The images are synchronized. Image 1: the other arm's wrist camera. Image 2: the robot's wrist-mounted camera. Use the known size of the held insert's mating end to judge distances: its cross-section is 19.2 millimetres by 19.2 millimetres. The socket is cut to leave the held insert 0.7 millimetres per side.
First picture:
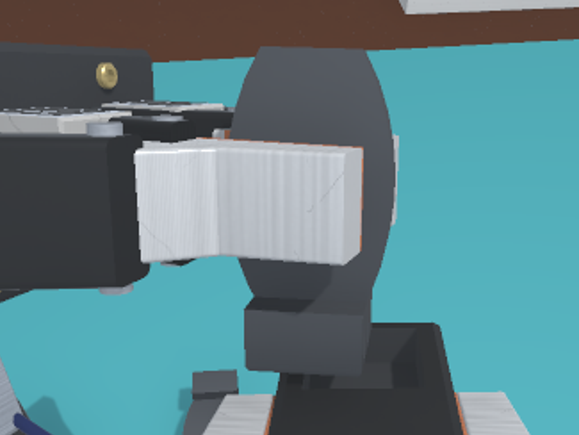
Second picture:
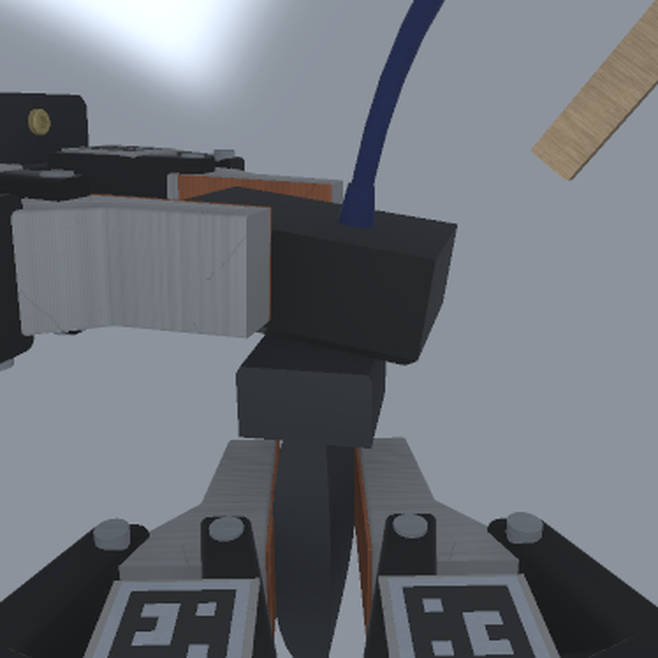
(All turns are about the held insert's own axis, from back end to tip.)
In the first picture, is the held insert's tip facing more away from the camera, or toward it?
away
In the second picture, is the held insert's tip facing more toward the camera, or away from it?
toward
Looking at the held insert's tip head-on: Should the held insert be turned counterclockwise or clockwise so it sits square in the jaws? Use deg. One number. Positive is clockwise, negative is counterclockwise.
-12
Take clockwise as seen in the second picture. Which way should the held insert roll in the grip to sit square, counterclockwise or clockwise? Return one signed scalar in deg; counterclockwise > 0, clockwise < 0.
12
